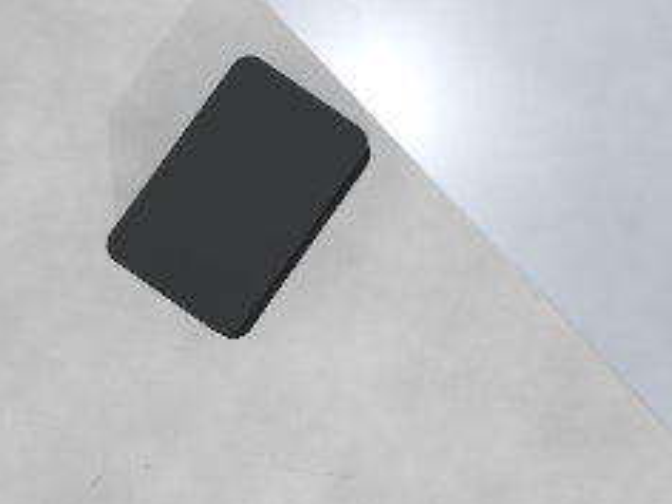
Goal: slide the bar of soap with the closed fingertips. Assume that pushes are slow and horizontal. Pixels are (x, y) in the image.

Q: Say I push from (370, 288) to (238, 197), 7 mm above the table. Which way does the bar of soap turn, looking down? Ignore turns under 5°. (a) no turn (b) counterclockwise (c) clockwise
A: a

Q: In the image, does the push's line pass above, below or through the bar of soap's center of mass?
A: Through it

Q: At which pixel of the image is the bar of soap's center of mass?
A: (241, 198)

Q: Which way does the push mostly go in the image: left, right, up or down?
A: left
